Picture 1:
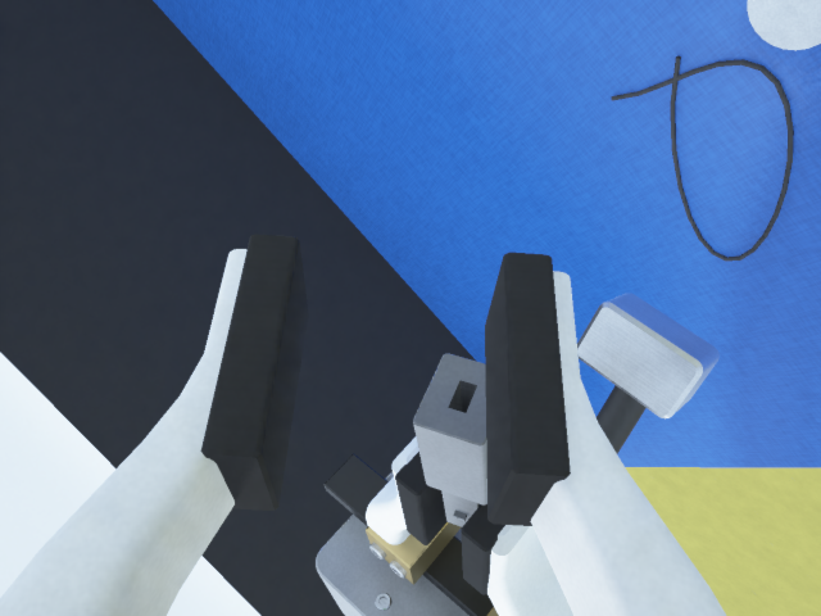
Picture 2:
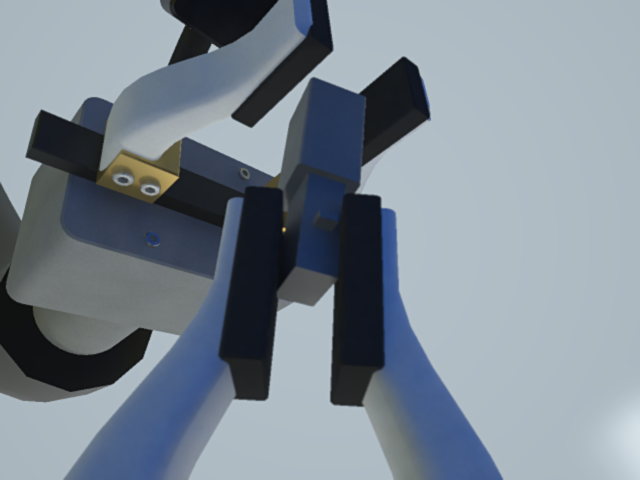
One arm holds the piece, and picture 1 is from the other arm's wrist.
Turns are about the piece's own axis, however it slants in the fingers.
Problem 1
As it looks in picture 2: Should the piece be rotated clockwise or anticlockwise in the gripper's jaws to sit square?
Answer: anticlockwise
